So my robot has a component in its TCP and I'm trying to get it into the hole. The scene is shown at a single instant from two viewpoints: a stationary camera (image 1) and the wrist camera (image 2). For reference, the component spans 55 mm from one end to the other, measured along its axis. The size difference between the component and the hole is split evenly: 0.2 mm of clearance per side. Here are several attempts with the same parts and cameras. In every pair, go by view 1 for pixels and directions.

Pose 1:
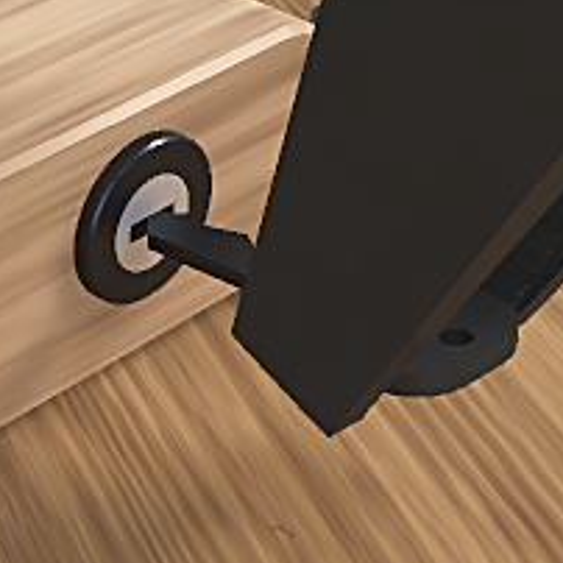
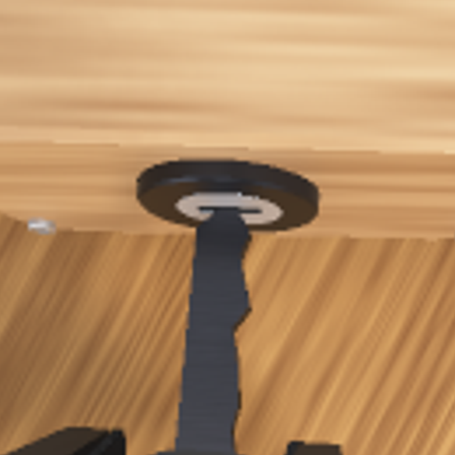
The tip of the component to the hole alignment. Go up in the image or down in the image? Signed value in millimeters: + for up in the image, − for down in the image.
-0.1
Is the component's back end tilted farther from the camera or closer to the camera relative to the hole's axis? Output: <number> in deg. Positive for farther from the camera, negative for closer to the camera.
-7
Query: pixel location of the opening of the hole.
(152, 223)
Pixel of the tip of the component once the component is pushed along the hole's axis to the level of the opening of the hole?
(152, 222)

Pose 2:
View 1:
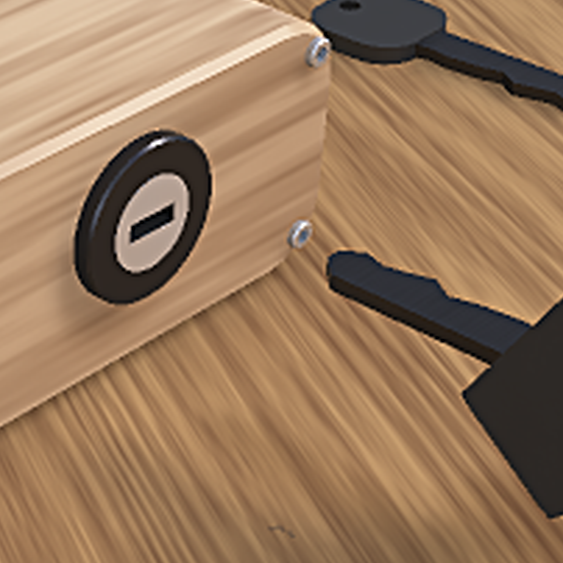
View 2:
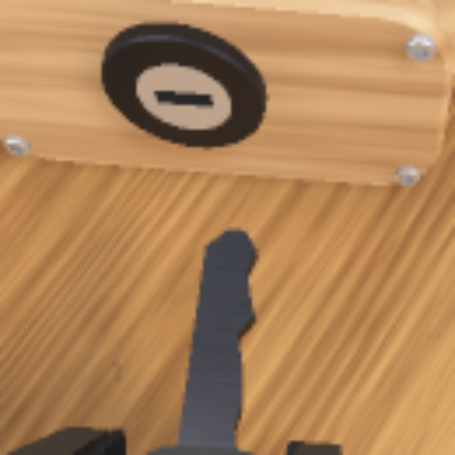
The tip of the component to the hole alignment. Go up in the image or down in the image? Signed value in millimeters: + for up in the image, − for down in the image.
-6.3
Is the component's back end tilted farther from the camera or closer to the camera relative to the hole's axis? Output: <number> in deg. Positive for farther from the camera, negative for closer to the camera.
-1
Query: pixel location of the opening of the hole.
(152, 223)
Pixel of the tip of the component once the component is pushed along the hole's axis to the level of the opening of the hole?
(204, 197)

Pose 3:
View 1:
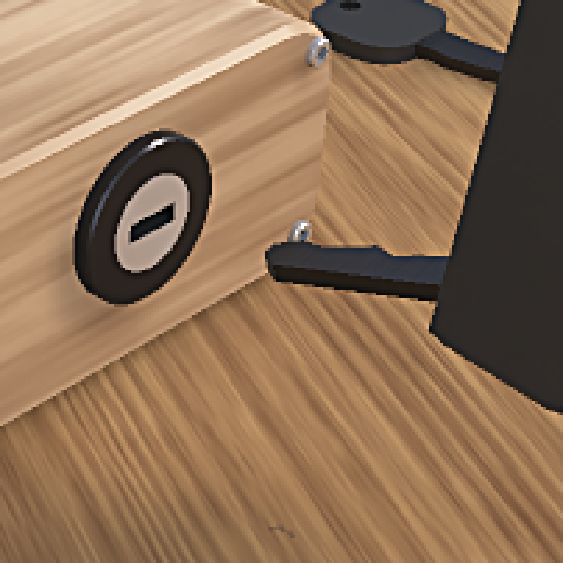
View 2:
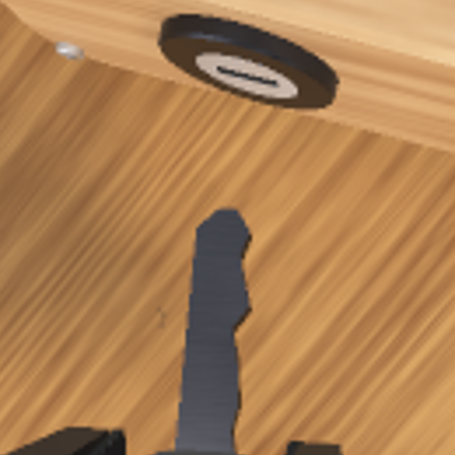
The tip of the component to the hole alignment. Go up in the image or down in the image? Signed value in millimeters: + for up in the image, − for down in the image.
-3.2
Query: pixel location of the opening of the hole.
(152, 223)
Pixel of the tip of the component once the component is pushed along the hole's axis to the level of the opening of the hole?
(163, 202)

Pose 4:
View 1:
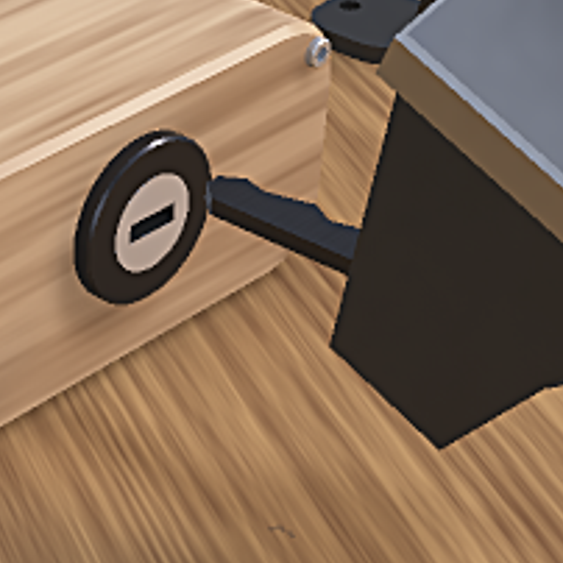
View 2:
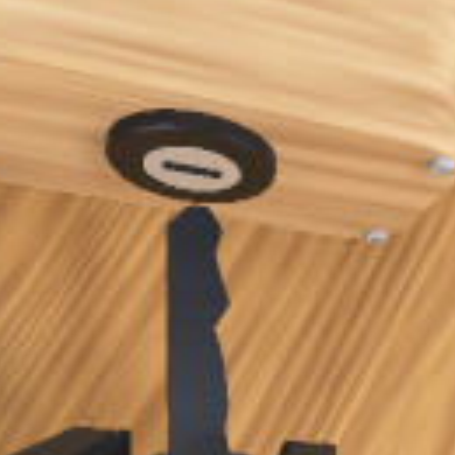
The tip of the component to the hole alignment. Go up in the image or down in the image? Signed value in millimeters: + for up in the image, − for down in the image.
-7.7
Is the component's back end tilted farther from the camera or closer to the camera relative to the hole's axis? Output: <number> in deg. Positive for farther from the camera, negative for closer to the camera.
3
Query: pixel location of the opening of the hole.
(152, 223)
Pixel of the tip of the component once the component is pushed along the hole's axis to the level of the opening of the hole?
(155, 159)
